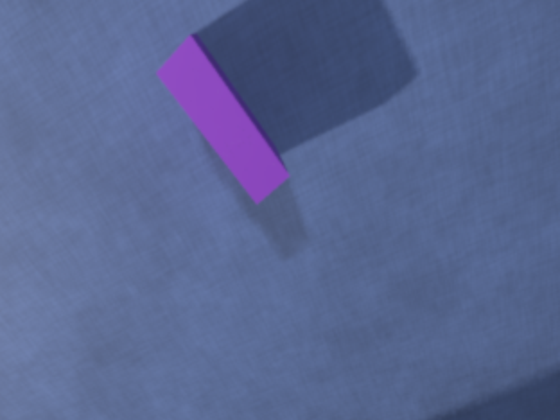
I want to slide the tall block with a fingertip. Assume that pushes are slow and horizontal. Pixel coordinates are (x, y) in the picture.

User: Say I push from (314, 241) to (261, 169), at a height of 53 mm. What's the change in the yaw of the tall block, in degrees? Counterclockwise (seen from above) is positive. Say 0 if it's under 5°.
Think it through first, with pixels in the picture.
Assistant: In the picture, it goes mostly up.
The center of mass is at (225, 115). Projected to the push's height, it's at (226, 121).
The push's line passes through the center of mass.
Pushing up, through the center of mass, slides it with almost no turn.
Answer: 0
